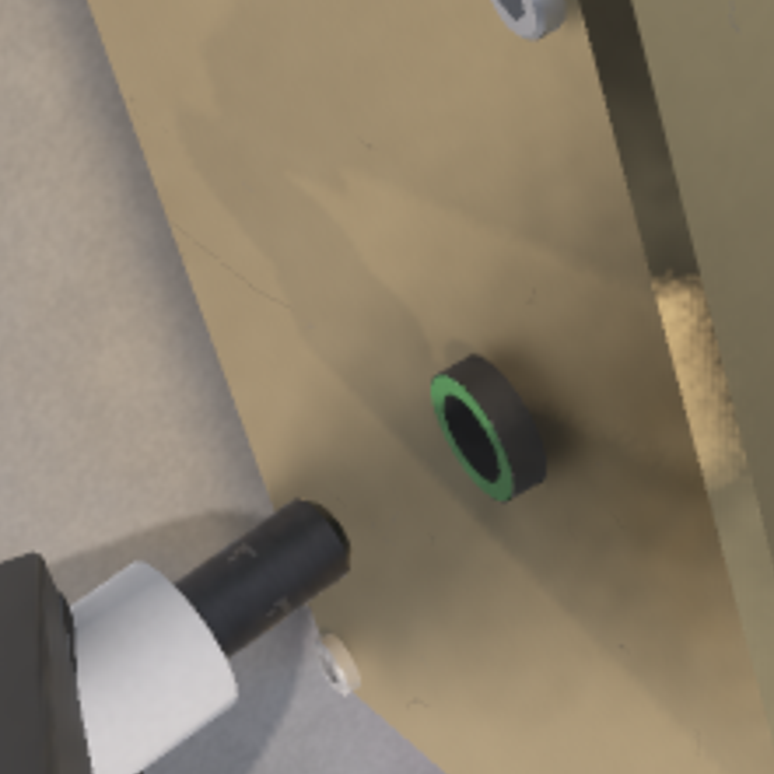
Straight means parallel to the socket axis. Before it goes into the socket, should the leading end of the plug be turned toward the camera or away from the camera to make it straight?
toward

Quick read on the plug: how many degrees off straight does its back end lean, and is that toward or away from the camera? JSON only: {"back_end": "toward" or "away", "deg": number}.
{"back_end": "toward", "deg": 3}

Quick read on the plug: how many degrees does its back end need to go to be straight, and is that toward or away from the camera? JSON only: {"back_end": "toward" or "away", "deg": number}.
{"back_end": "away", "deg": 3}

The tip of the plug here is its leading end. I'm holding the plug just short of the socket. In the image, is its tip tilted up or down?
Up

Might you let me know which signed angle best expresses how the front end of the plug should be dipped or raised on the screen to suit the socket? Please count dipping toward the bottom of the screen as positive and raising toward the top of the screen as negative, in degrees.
+5°

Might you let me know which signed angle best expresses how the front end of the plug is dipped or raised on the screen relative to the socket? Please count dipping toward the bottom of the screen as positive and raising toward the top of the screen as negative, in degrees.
-5°
